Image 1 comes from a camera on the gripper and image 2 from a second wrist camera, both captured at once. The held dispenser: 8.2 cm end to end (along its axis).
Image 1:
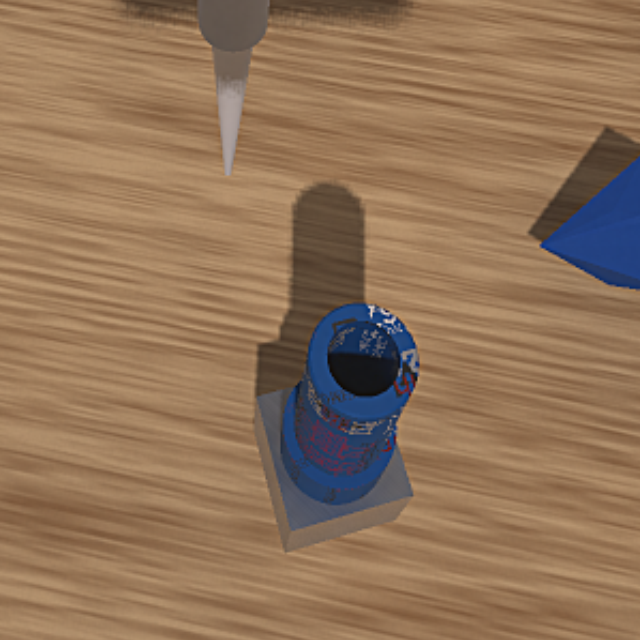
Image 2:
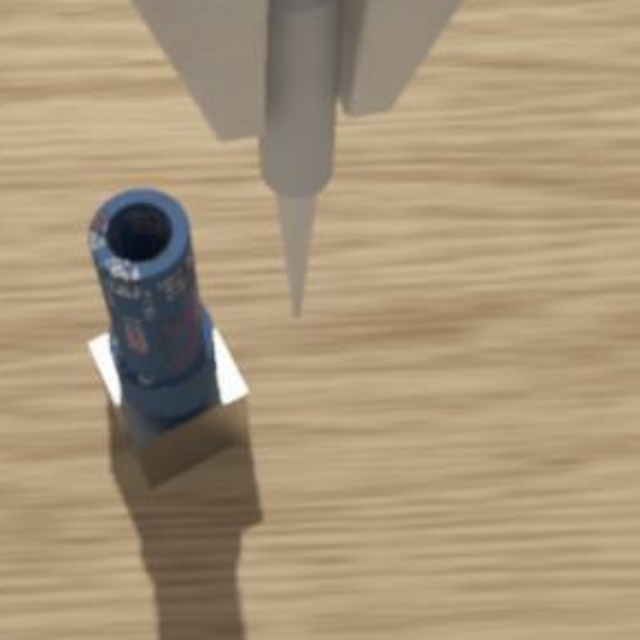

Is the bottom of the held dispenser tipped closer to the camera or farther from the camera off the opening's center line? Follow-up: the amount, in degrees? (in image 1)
1° closer
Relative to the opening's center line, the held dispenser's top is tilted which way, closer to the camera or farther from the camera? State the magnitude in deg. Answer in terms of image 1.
1° farther
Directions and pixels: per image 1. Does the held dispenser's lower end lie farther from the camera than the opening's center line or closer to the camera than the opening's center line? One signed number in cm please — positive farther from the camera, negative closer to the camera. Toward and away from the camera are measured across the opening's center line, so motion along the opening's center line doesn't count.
+2.1
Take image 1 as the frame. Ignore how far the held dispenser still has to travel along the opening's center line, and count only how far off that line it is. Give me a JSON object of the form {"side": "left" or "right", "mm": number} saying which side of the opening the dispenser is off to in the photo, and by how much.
{"side": "left", "mm": 24}
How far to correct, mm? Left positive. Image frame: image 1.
-24 mm
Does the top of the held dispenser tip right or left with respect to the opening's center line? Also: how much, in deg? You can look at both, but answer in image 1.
1° right
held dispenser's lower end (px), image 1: [228, 171]
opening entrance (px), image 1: [363, 358]
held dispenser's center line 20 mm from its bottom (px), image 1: [230, 113]
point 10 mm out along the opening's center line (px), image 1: [370, 339]
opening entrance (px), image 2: [139, 232]
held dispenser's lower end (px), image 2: [296, 314]
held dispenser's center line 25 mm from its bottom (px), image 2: [296, 240]
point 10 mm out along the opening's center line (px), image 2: [132, 203]
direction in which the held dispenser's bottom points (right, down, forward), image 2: [0.01, 0.57, 0.82]
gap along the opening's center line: 1.2 cm
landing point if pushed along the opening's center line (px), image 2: [295, 344]
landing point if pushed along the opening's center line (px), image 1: [228, 201]
